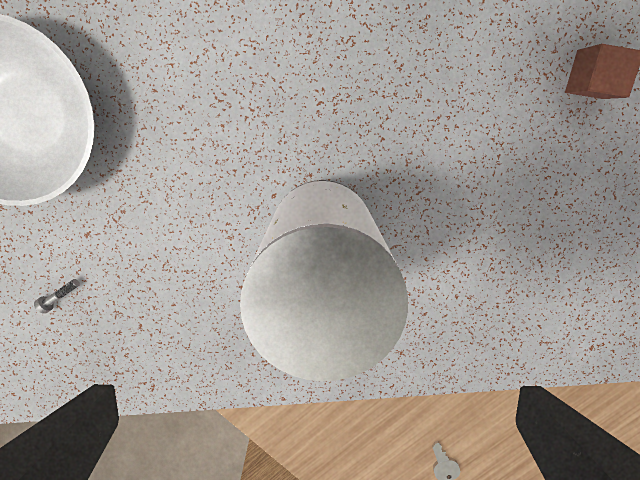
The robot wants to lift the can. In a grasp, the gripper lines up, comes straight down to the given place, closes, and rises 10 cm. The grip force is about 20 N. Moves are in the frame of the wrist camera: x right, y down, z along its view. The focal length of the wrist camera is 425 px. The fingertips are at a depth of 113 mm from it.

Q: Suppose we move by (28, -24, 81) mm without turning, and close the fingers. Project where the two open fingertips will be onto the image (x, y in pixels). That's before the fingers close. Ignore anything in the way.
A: (262, 281) and (496, 282)

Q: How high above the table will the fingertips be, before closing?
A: 94 mm

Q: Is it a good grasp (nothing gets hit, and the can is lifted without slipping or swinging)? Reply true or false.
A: false

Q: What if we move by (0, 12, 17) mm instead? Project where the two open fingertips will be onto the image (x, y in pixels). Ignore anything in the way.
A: (143, 418) and (491, 419)

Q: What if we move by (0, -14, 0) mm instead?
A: (116, 349) and (517, 351)
